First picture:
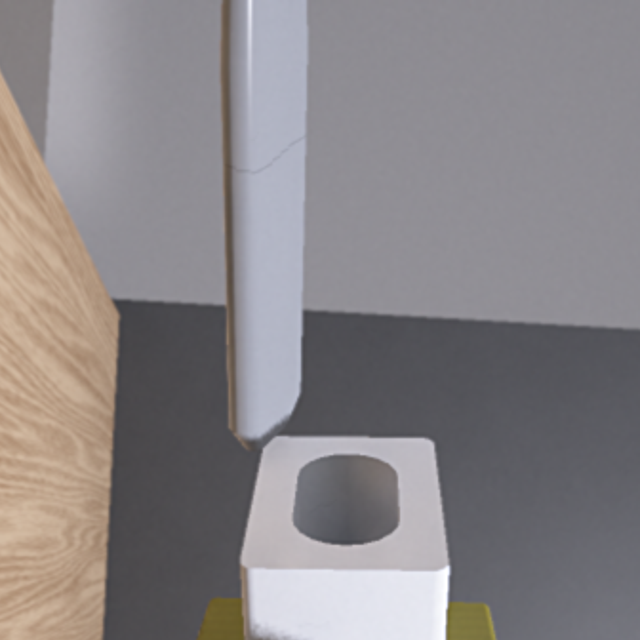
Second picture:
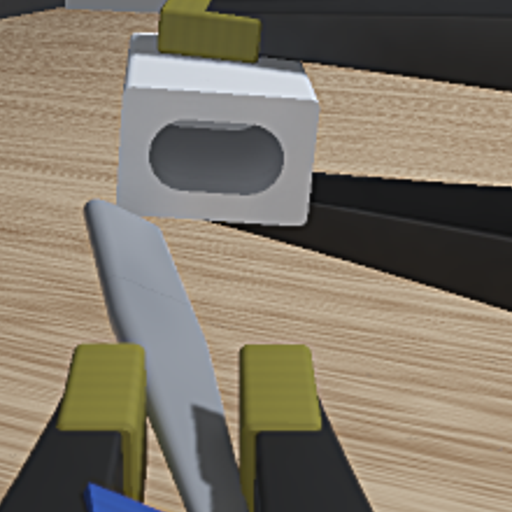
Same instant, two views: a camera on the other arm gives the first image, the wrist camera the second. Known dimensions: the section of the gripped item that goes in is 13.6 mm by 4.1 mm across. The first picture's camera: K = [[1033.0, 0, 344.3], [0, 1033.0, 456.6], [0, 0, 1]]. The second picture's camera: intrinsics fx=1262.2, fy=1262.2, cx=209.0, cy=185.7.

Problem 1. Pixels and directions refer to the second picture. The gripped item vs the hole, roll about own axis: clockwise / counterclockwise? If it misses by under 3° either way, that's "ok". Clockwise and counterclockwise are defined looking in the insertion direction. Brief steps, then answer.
Across its leading end, its midline runs from [116, 222] to [123, 208]
Matched to the hole, that would run from [119, 222] to [120, 208]
So it's rolled about 25° clockwise
Answer: clockwise
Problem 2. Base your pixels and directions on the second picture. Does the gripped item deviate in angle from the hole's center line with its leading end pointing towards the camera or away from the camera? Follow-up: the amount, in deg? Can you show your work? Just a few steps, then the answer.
Leading end at [119, 215]
50 mm back along its center line: [163, 348]
If it were straight, that would be at [104, 363]
The difference has a component of 12.1 px towards the camera
At about 7.36 px/mm, that's 12.1 / 7.36 = 1.6 mm
Its tail end leans asin(1.6 / 50) = 2° that way, so its leading end points away from the camera
Answer: away, 2°
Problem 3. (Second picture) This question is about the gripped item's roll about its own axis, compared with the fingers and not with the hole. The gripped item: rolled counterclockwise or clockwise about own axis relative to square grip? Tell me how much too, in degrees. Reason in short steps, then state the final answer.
Across its leading end, its midline runs from [116, 222] to [123, 208]
Square in the fingers, that would run from [120, 222] to [119, 208]
So it's rolled about 29° clockwise
Answer: clockwise, 29°
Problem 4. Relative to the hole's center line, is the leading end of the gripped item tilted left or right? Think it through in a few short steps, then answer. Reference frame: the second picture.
Leading end at [119, 215]
50 mm back along its center line: [163, 348]
If it were straight, that would be at [104, 363]
The difference has a component of 59.0 px right
At about 8.22 px/mm, that's 59.0 / 8.22 = 7.2 mm
Its tail end leans asin(7.2 / 50) = 8° that way, so its leading end points left
Answer: left
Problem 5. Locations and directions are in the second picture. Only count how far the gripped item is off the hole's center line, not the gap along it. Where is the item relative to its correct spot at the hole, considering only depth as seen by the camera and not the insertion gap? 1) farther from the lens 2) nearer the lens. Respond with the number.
1
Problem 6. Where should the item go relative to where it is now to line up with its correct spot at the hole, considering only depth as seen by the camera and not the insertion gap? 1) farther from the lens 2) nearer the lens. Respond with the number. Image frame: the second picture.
2
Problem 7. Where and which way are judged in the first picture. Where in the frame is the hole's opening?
[347, 496]
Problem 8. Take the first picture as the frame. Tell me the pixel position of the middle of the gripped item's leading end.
[265, 434]
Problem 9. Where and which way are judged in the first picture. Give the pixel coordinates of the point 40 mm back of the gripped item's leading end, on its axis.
[265, 115]
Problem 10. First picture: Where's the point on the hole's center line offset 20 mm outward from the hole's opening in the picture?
[347, 329]
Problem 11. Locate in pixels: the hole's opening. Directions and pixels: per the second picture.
[216, 157]
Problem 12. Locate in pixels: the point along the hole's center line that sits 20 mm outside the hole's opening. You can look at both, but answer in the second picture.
[221, 202]
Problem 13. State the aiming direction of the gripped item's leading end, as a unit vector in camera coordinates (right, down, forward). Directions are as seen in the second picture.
[-0.17, -0.30, 0.94]
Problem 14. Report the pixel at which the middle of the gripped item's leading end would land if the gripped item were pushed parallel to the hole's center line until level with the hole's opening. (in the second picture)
[120, 214]
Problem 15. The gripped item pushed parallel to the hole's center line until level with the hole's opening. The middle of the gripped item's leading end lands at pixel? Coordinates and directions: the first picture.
[266, 439]
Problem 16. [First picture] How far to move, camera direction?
15.2 mm toward the camera.
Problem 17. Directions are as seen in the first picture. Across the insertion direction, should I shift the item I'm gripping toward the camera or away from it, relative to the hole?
I should shift it toward the camera.
